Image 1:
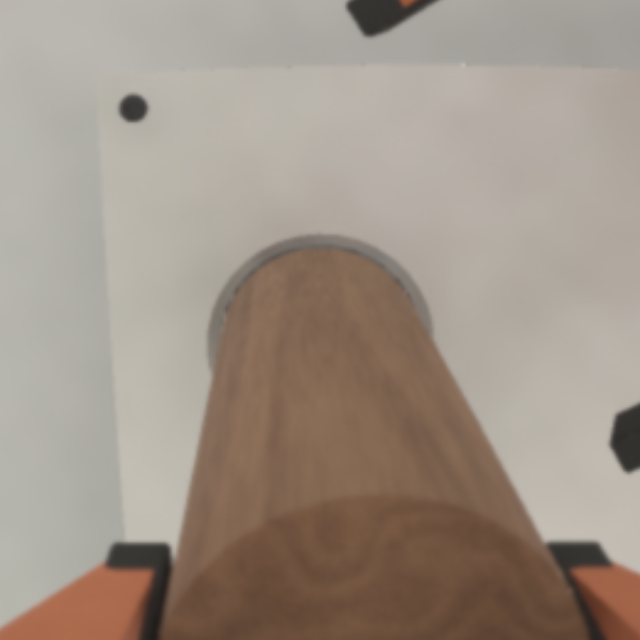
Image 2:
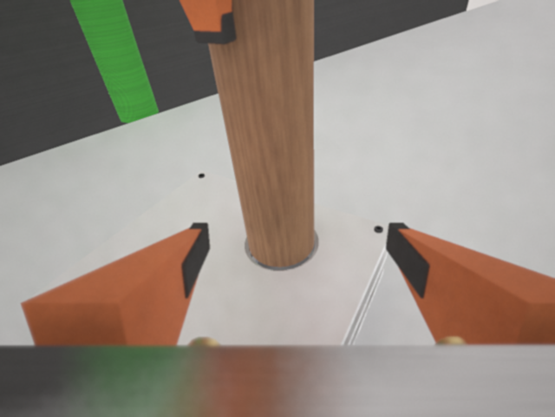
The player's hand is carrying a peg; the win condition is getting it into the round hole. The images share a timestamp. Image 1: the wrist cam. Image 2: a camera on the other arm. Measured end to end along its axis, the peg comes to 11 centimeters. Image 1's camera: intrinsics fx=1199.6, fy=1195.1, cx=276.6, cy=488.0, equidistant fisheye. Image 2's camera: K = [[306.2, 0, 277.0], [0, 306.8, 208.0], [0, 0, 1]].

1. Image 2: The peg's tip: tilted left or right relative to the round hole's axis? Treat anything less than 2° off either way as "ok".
ok
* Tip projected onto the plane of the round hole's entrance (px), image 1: [321, 346]
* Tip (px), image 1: [321, 347]
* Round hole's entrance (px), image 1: [321, 346]
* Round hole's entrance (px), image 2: [281, 241]
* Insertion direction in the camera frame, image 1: [0.00, -0.35, 0.94]
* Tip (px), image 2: [281, 241]
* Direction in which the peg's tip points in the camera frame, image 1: [0.00, -0.34, 0.94]
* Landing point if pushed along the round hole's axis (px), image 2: [281, 241]
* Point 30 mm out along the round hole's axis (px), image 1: [328, 398]

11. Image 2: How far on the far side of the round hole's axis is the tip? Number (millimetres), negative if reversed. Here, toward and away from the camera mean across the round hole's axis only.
0.0

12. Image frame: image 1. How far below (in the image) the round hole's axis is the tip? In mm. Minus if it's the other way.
0.0
